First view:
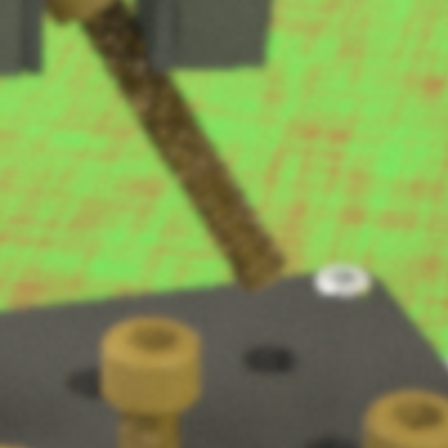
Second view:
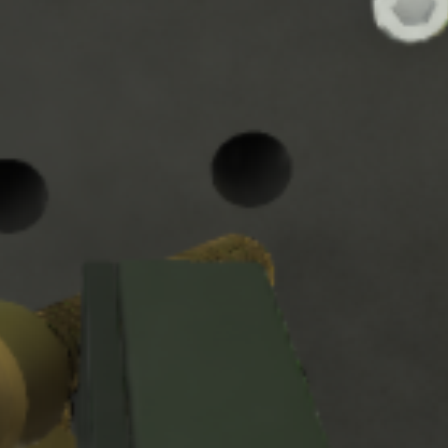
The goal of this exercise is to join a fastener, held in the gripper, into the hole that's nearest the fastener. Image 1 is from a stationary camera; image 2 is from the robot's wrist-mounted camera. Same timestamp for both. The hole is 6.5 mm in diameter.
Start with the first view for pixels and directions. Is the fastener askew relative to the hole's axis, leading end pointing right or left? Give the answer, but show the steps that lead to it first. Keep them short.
Leading end at (265, 276)
30 mm back along its center line: (117, 38)
If it were straight, that would be at (278, 10)
The difference has a component of 161.5 px left
At about 9.98 px/mm, that's 161.5 / 9.98 = 16.2 mm
Its tail end leans asin(16.2 / 30) = 33° that way, so its leading end points right
Final answer: Right
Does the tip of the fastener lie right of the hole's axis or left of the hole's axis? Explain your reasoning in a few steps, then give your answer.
Leading end at (265, 276), hole at (270, 359)
Gap along the axis ≈ 12.0 mm
Pushed straight in, it lands at (260, 375)
Its miss has a component of 9.2 px left
Scale that way ≈ 9.29 px/mm
Offset = 9.2 / 9.29 = 1.0 mm
Final answer: Left
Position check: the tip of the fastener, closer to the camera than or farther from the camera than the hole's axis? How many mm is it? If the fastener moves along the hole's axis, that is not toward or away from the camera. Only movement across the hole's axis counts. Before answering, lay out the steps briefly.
The first view: leading end at (265, 276), hole at (270, 359)
The second view: leading end at (240, 272), hole at (251, 169)
Let g be the gap along the axis, d the offset away from the first view's camera, and s the offset to the right in the first view
s ≈ -1.0 mm
In the first view it looks 8.6 mm out along the axis: 0.87 g + 0.5 d = 8.6
In the second view it looks 7.2 mm out along the axis: 0.4 g - 0.81 d + 0.43 s = 7.2
Solving: g = 11.9 mm, d = -3.5 mm
Final answer: 3.5 mm closer
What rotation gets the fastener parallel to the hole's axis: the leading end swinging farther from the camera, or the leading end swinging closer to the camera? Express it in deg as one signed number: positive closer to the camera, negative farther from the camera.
-5
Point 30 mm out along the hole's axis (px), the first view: (283, 106)
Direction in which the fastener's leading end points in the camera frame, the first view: [0.51, 0.81, 0.30]
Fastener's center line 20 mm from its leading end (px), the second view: (114, 326)
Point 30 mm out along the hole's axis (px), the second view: (292, 346)
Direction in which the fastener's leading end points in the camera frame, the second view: [0.51, -0.19, 0.84]
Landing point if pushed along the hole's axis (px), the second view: (227, 206)
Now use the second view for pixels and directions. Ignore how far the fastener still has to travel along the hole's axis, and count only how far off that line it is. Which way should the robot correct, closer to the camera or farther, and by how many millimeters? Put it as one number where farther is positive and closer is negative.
-2.7 mm
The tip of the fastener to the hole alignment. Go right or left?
Right
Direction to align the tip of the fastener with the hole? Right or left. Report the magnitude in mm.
2.5 mm right
